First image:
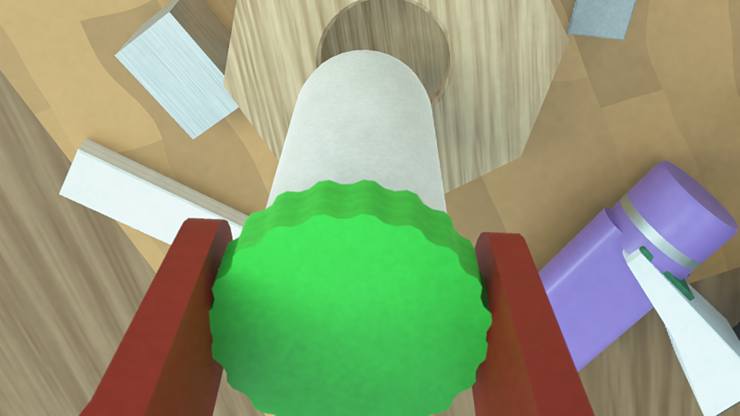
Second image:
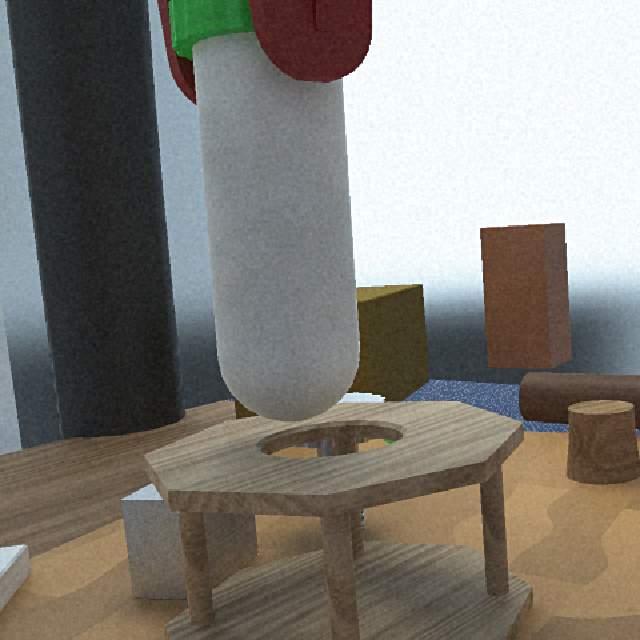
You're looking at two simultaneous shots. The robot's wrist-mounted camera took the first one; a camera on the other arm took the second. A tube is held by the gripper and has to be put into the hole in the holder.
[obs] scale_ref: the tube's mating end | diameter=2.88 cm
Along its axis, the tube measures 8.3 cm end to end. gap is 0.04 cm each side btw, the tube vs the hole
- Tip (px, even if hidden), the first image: (365, 95)
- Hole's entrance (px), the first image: (385, 64)
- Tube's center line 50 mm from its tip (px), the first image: (357, 205)
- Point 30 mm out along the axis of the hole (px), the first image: (386, 119)
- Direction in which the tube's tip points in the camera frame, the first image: [0.02, -0.50, 0.87]
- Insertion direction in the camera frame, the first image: [0.01, -0.52, 0.85]
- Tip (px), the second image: (295, 419)
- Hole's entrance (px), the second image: (332, 437)
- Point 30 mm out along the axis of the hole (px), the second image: (319, 295)
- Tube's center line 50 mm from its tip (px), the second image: (277, 176)
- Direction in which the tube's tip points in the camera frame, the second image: [0.05, 0.99, 0.11]
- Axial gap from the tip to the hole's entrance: 4.5 mm
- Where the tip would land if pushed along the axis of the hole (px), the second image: (297, 440)
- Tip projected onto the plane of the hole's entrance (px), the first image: (365, 88)
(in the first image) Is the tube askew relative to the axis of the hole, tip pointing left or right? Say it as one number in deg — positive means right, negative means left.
1
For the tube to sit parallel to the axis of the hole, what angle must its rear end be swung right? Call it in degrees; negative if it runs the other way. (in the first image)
1
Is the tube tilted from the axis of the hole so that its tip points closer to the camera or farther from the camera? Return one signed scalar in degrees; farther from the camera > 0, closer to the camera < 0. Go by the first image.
2
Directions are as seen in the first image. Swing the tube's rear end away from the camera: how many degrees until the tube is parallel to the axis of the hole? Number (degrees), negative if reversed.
2
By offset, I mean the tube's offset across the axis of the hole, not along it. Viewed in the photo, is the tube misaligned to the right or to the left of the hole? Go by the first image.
Left
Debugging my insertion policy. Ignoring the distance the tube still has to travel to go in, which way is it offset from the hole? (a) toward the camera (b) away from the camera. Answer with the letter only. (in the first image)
b
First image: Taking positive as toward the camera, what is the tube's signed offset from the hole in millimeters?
-5.8 mm
